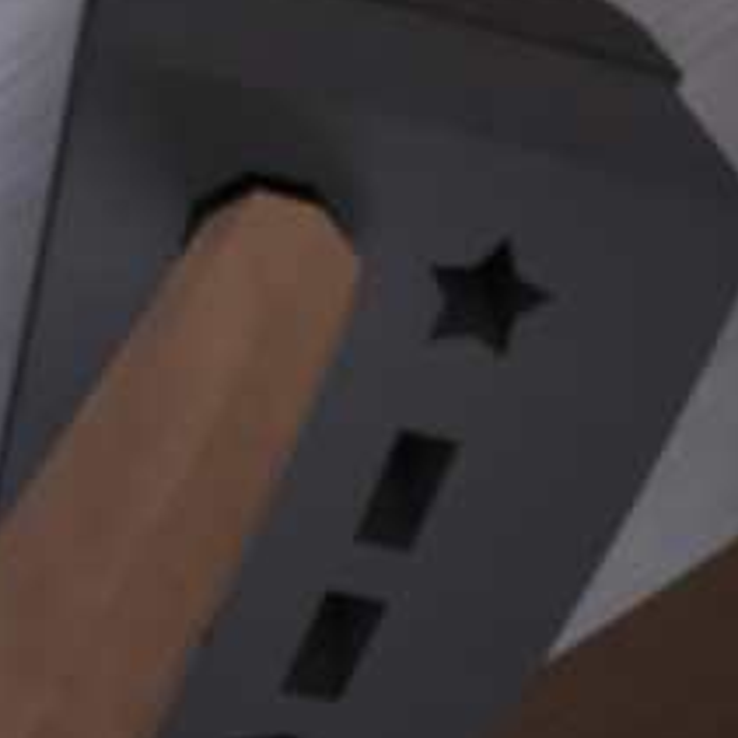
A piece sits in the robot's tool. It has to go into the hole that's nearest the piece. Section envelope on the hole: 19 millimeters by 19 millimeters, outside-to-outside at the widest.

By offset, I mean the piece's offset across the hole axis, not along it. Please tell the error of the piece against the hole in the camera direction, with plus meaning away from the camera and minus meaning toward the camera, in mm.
-1.8 mm
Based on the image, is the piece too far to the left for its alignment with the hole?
No
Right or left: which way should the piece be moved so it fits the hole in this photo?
left
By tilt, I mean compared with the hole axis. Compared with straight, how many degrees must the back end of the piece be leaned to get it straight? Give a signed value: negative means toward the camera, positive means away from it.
-3°
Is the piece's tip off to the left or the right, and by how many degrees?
The right, 18°
